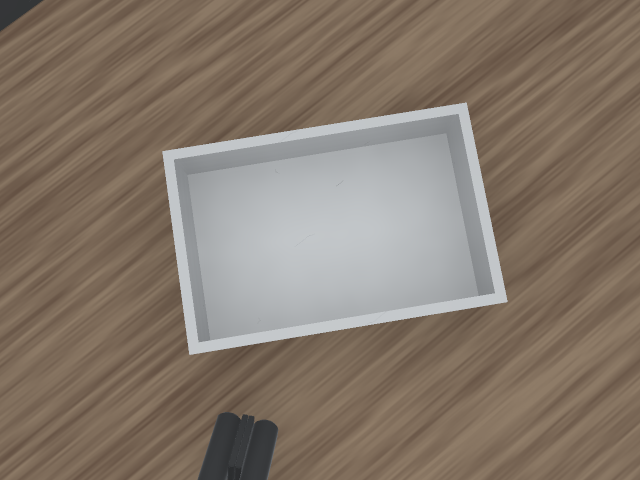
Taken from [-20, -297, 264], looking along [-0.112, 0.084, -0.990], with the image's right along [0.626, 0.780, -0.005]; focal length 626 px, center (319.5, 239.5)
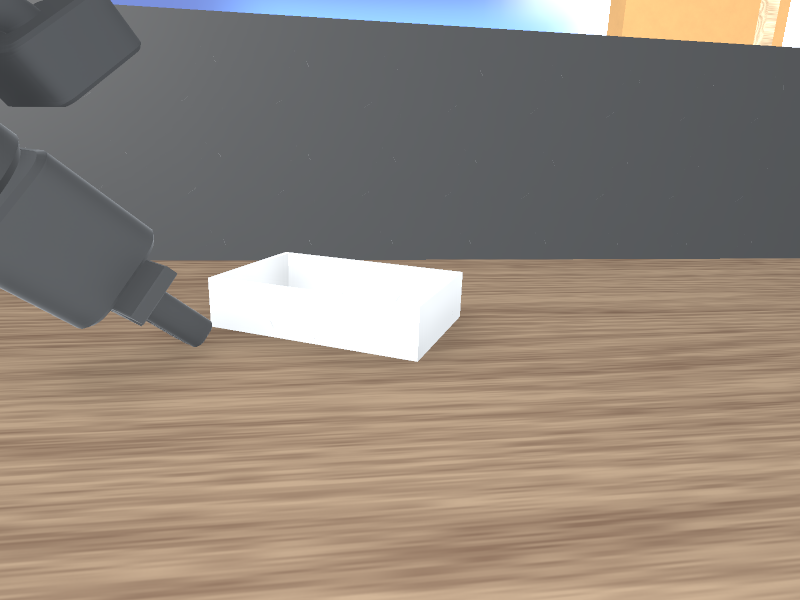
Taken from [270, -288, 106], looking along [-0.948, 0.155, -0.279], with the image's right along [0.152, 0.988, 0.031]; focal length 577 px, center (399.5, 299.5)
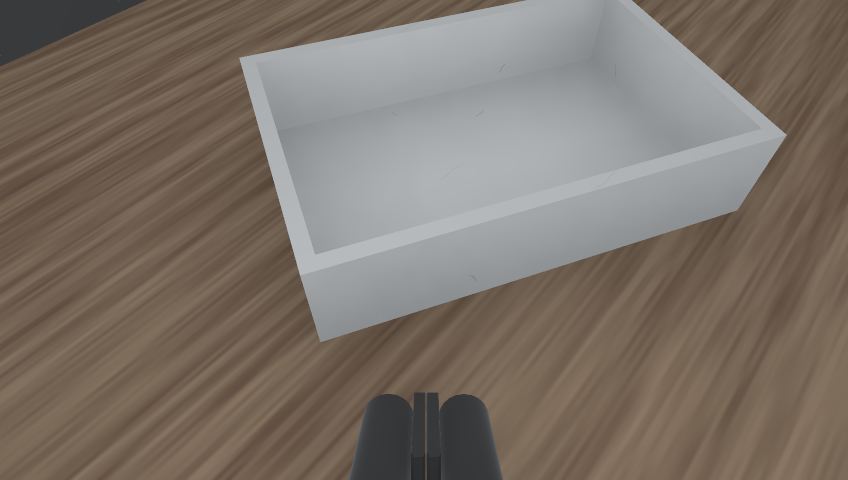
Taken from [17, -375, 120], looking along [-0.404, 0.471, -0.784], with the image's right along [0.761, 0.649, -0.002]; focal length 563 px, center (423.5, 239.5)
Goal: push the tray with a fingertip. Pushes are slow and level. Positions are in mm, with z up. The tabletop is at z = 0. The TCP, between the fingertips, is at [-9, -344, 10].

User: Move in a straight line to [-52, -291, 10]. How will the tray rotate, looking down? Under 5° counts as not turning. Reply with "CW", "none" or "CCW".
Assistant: CW
